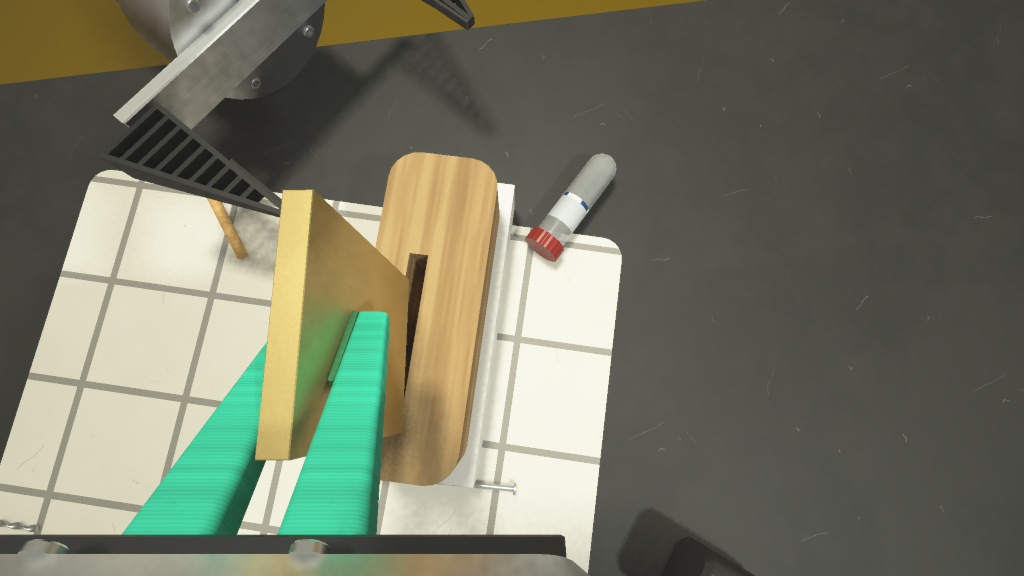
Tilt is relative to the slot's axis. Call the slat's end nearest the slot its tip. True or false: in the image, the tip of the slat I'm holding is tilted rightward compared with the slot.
True
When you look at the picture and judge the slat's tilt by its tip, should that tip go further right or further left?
The tip should go further left.
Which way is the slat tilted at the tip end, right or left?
Right
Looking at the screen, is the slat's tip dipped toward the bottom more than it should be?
Yes
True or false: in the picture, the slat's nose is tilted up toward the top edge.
False
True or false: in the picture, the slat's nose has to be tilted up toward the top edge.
True
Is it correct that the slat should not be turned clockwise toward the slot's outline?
No
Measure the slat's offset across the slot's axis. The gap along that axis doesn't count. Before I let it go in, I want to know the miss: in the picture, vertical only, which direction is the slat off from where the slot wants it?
Down
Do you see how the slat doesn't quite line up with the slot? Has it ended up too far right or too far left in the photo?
It's ended up too far left.
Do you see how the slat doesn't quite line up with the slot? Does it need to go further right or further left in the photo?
It needs to go further right.
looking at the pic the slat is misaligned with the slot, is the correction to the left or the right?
to the right
